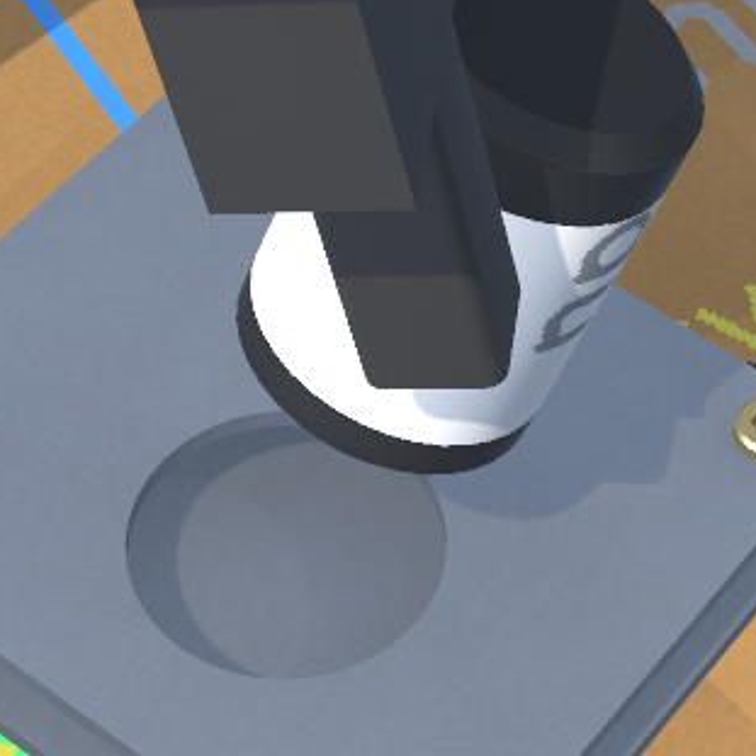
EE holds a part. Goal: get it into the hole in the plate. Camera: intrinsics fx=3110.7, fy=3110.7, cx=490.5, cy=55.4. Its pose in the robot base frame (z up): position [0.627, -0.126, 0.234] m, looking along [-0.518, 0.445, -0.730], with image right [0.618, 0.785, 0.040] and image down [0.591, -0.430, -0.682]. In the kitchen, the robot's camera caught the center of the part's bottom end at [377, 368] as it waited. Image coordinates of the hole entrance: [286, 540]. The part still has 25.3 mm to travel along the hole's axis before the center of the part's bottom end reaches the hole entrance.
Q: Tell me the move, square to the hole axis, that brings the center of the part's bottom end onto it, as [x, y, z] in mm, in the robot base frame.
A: [-5.3, -5.2, 0.0]
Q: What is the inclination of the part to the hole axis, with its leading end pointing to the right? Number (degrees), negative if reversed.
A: -20
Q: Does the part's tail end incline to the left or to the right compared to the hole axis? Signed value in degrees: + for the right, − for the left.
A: 20
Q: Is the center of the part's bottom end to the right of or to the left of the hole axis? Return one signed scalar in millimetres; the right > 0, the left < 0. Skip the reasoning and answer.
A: 7.3
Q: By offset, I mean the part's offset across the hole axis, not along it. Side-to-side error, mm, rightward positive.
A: 7.3 mm
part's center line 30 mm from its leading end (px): [524, 94]
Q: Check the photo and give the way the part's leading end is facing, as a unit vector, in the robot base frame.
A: [-0.11, -0.35, -0.93]
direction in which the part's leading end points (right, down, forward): [-0.38, 0.72, 0.58]
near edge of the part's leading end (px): [384, 467]
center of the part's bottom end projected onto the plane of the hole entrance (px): [373, 551]
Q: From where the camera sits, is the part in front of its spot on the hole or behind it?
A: in front
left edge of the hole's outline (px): [125, 540]
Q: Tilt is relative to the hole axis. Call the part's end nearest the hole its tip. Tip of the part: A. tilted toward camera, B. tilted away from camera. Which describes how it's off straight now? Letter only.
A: A
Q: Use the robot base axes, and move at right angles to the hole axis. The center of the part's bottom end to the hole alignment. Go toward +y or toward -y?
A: -y
